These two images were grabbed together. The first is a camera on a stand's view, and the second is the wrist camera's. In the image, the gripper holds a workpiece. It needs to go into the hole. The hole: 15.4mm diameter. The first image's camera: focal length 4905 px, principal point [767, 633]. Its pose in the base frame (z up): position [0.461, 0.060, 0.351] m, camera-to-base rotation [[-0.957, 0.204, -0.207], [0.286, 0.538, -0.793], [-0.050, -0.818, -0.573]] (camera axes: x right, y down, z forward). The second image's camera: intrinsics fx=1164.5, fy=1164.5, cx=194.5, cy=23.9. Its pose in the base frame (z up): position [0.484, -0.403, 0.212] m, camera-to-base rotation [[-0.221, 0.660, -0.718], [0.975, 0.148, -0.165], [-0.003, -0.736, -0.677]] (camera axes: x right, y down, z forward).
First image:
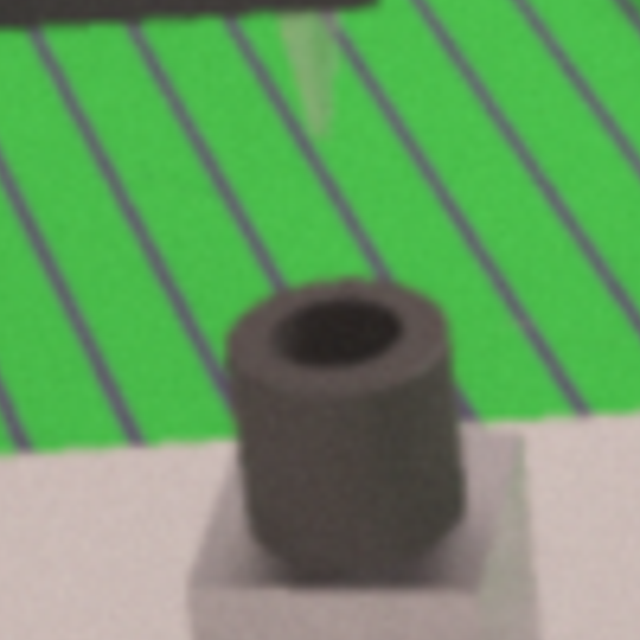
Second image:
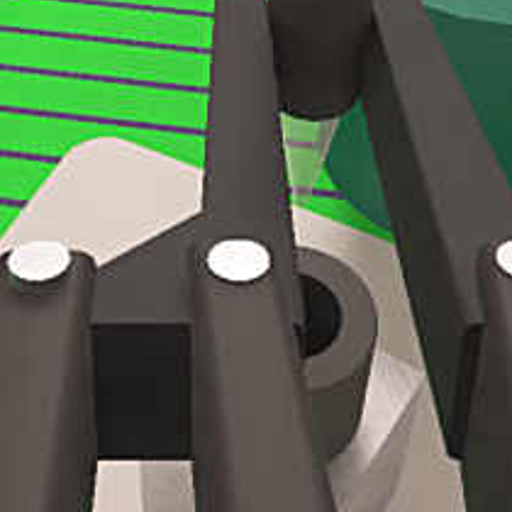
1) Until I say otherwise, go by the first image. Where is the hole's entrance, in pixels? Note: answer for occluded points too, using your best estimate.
[336, 333]
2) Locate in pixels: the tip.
[321, 135]
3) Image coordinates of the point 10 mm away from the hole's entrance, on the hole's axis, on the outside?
[327, 257]
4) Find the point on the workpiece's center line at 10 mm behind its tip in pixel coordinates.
[312, 54]
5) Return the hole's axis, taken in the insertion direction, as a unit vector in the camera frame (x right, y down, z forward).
[0.05, 0.82, 0.57]
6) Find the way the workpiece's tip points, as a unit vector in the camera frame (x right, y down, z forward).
[0.05, 0.82, 0.57]
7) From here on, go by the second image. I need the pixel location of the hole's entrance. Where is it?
[290, 314]
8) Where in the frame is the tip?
[301, 201]
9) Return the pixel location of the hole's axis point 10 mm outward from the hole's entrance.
[294, 274]
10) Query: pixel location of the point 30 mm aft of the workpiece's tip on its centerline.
[316, 38]
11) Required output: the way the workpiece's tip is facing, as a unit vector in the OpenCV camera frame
[0.00, 0.74, 0.68]
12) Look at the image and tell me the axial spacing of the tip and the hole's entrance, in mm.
25.3 mm
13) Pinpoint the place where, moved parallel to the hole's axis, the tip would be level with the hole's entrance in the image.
[291, 308]
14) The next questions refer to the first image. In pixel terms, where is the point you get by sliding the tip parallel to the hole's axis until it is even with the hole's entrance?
[344, 331]
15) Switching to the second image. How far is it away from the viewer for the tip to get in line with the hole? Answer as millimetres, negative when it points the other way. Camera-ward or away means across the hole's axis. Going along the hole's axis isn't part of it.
-1.0
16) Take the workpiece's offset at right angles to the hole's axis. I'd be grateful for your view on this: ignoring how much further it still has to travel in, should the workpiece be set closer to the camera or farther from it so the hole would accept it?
closer
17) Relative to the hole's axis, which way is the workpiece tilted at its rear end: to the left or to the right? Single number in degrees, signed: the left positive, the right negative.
0
